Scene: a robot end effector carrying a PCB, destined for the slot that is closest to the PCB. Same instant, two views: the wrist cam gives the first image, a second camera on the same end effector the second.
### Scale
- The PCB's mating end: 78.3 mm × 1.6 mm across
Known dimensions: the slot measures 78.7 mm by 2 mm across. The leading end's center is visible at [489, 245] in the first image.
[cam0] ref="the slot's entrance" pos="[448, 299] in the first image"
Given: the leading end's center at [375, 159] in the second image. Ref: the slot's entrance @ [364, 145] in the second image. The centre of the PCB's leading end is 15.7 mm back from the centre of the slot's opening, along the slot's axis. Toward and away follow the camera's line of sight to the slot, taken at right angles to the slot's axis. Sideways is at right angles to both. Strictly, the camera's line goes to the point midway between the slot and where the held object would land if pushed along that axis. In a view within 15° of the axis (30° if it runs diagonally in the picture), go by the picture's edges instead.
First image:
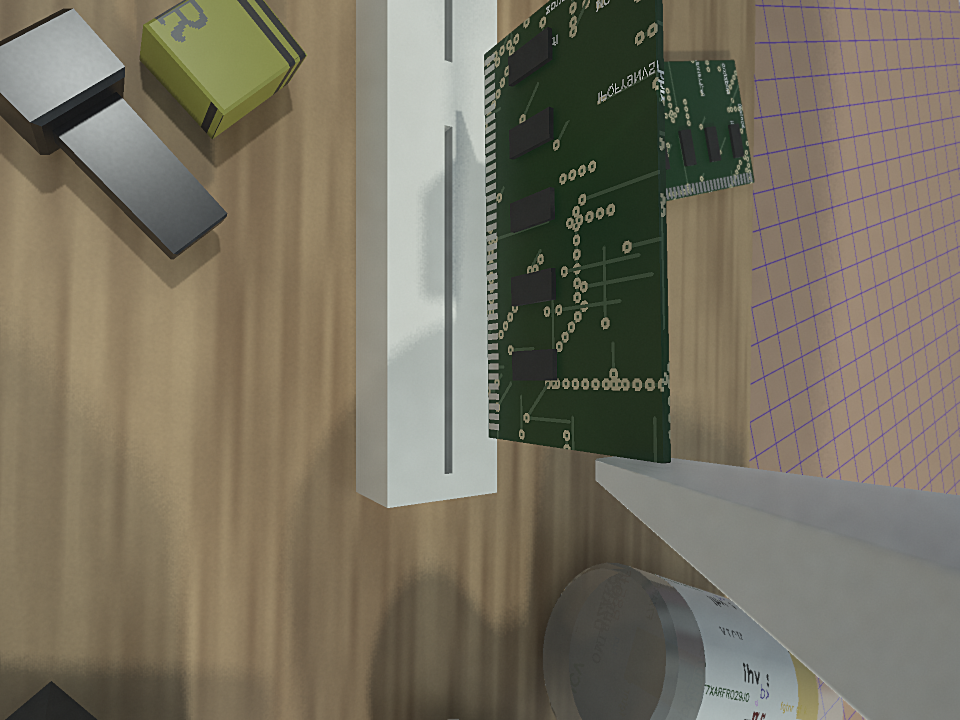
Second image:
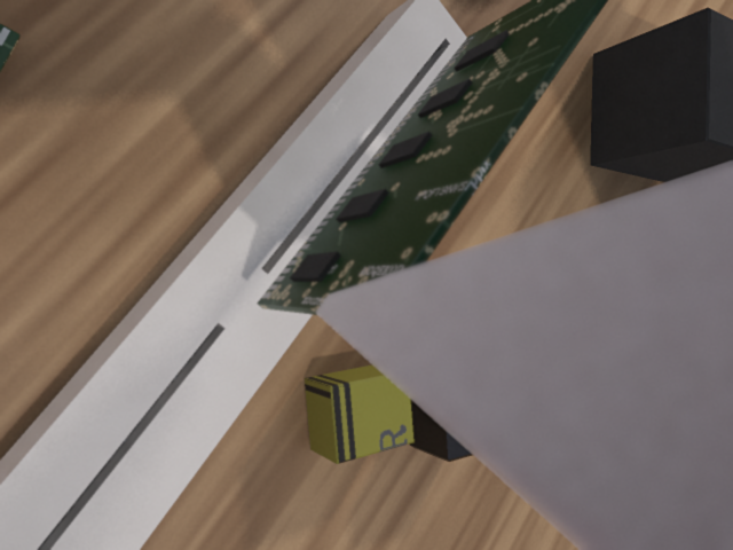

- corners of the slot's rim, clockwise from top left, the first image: [444, 131], [452, 133], [452, 467], [444, 467]
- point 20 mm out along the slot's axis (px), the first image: [497, 291]
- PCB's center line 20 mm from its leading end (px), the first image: [551, 224]
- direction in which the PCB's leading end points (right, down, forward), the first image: [-0.55, 0.02, 0.83]
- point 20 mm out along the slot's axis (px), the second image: [413, 125]
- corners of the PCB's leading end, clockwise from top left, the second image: [463, 41], [468, 47], [268, 301], [261, 296]
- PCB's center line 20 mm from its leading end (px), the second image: [431, 139]
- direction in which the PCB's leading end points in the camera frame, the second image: [-0.49, 0.01, 0.87]
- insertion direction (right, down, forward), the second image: [-0.51, 0.01, 0.86]
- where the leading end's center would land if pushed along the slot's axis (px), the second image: [339, 172]
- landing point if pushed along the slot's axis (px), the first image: [451, 256]

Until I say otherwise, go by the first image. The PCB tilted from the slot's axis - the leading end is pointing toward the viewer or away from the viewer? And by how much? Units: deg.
1° toward

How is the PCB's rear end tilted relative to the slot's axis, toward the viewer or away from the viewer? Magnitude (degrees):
1° away

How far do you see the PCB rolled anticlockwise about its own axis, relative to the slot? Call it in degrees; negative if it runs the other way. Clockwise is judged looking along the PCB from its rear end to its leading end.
0

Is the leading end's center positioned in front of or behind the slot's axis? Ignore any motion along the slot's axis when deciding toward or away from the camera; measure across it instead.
behind

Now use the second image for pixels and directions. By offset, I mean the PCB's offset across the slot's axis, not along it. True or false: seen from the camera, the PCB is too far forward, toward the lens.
True

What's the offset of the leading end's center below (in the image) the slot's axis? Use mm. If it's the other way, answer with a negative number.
4

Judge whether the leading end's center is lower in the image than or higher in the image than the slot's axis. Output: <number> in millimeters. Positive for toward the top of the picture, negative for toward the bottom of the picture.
-4
